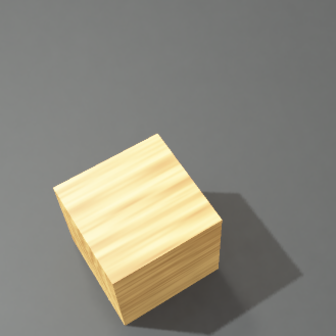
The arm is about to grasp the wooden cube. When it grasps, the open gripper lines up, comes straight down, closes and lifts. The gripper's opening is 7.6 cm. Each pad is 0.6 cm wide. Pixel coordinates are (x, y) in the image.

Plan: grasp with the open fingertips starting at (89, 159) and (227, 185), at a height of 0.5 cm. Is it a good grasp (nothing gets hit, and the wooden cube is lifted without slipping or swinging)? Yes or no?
No
